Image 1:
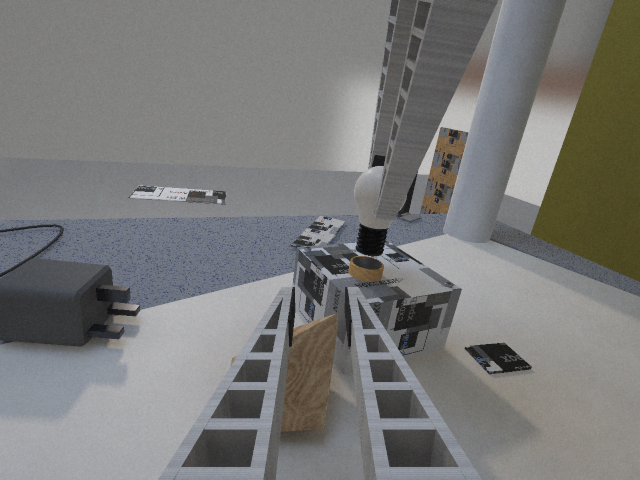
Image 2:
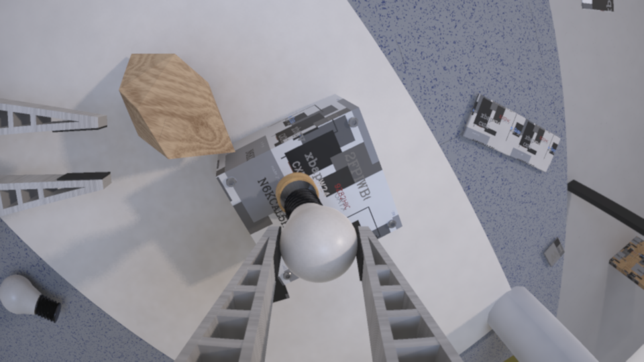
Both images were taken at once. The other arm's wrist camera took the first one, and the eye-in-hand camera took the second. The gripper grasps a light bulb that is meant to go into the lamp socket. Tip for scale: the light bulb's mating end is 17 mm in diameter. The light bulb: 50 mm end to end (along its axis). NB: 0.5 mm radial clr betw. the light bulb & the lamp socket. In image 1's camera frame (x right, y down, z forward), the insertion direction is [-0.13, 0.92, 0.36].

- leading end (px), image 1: (369, 250)
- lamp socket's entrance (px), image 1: (367, 262)
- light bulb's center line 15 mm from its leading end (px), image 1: (373, 227)
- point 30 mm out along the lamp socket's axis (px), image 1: (376, 215)
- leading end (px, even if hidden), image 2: (301, 204)
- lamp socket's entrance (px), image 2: (298, 197)
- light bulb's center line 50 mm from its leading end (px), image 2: (328, 265)
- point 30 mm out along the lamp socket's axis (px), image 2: (311, 227)
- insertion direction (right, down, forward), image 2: [-0.22, -0.37, 0.90]
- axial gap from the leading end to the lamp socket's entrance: 7.7 mm
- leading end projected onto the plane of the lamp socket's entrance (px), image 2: (298, 197)
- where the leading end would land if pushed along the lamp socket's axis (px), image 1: (366, 262)

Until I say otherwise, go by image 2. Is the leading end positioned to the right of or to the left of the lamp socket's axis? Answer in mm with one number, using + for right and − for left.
+0.1
